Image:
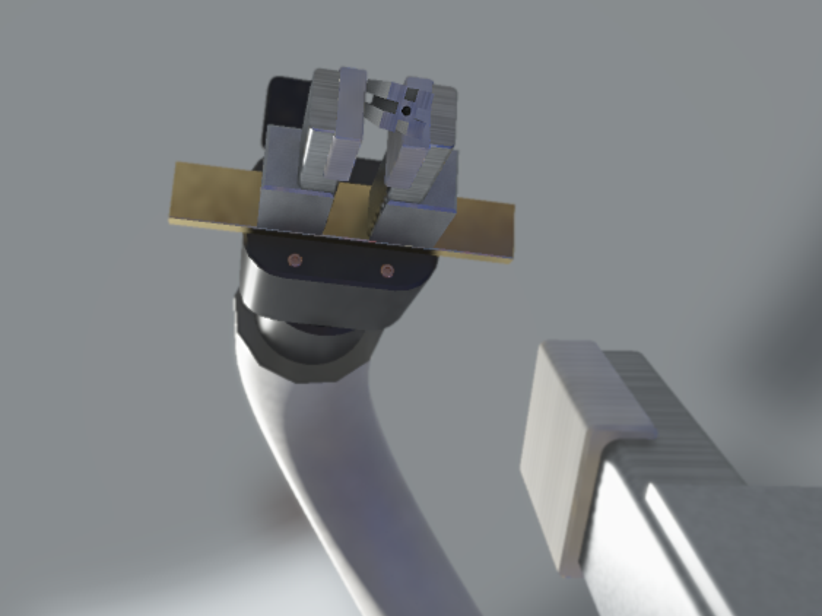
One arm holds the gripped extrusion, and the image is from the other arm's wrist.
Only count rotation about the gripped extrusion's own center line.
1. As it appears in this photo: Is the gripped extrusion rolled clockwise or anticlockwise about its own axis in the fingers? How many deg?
7 deg clockwise
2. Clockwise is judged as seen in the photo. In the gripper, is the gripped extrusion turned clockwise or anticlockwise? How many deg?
7 deg clockwise
